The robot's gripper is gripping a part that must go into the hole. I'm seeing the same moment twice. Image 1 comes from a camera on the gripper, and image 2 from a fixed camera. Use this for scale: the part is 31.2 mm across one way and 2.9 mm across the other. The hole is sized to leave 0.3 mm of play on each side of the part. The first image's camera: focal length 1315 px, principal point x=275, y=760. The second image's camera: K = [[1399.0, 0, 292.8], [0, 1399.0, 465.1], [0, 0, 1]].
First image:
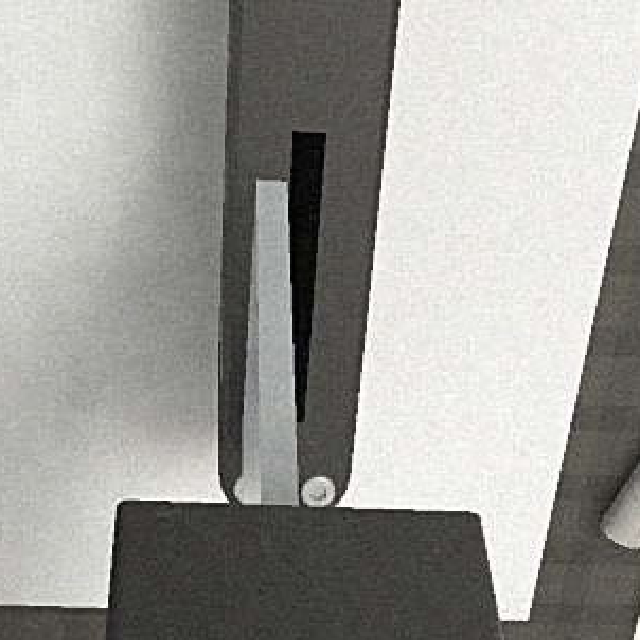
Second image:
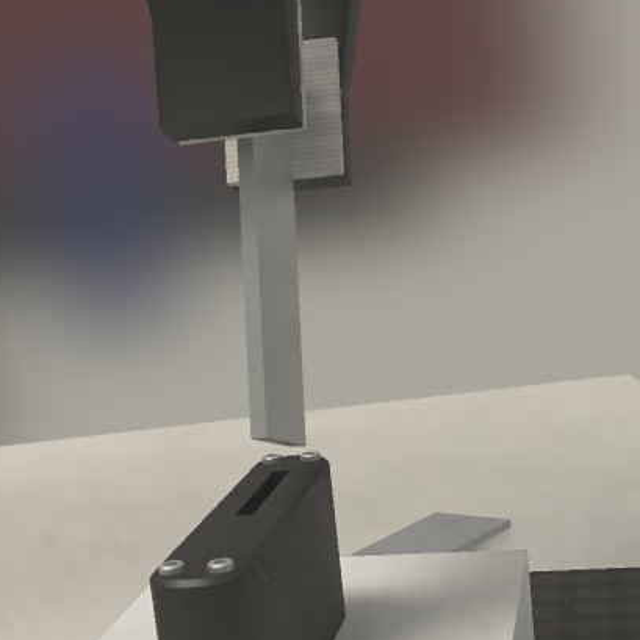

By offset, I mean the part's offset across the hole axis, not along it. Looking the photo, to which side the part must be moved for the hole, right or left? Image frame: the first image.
Right
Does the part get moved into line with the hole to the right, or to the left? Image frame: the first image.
right
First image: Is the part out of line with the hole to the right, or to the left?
left
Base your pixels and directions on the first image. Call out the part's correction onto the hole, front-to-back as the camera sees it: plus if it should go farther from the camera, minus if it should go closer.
+0.7 mm
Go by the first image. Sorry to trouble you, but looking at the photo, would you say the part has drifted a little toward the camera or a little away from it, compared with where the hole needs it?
toward
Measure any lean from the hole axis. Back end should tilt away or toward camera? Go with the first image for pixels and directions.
toward
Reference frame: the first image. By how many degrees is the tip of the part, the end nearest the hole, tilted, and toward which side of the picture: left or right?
2° to the right
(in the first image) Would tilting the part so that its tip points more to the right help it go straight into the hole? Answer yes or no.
no
